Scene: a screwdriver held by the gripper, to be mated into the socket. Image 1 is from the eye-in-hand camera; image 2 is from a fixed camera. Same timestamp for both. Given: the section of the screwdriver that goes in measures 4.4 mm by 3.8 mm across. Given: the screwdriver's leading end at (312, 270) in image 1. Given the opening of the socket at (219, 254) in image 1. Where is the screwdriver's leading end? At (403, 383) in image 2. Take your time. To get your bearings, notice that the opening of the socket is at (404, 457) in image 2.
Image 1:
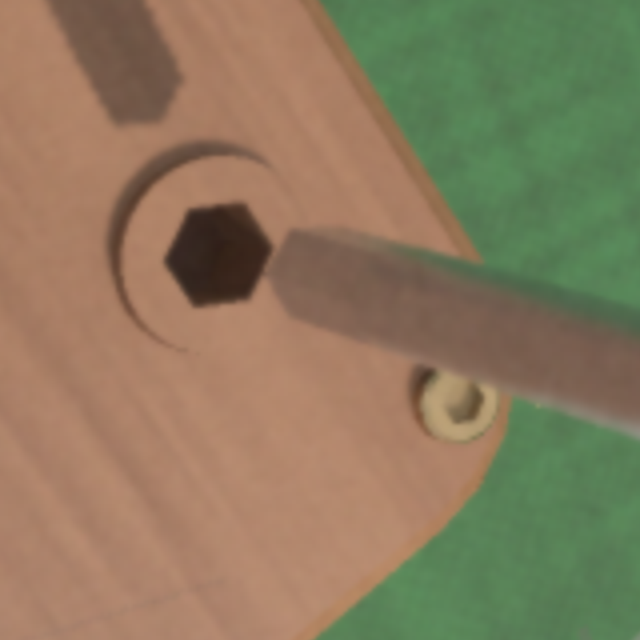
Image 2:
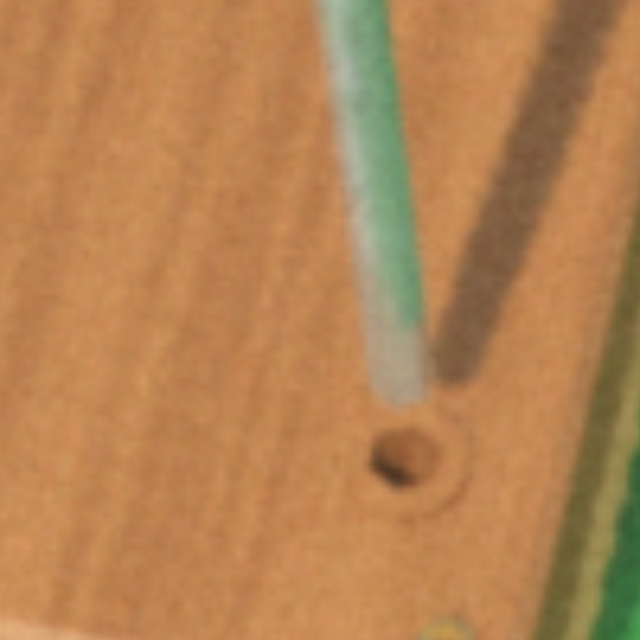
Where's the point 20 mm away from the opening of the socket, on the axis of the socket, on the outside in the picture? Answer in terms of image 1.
(422, 289)
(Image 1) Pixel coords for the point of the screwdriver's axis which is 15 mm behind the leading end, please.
(455, 315)
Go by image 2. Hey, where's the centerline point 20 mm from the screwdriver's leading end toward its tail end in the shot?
(381, 224)
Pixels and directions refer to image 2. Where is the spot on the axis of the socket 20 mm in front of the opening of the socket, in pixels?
(405, 309)
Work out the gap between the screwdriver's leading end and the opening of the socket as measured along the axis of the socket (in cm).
1.00
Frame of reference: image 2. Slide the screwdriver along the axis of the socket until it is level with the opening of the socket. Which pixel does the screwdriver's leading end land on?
(403, 455)
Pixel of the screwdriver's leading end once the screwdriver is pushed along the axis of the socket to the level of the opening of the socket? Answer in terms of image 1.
(216, 254)
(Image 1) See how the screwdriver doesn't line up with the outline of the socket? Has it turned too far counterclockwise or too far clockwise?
clockwise
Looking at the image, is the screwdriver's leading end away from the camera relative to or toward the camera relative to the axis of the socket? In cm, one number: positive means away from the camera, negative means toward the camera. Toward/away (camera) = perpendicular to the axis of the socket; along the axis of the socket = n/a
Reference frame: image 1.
-0.01
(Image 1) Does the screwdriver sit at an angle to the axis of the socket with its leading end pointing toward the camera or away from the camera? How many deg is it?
3.1 degrees away
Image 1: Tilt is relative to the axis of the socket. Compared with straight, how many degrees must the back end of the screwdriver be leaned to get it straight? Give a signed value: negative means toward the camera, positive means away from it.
+3.1°
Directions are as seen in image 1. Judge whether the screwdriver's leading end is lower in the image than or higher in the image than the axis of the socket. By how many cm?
0.00 cm
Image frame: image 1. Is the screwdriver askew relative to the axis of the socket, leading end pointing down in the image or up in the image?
Up
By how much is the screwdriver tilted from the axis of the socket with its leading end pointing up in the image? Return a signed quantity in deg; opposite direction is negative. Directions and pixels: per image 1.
3.0
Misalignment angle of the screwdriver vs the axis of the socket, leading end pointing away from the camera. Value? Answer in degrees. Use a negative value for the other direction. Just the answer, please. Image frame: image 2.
-1.1
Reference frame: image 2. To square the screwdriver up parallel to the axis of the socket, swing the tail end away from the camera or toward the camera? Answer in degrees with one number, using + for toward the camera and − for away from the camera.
1.1
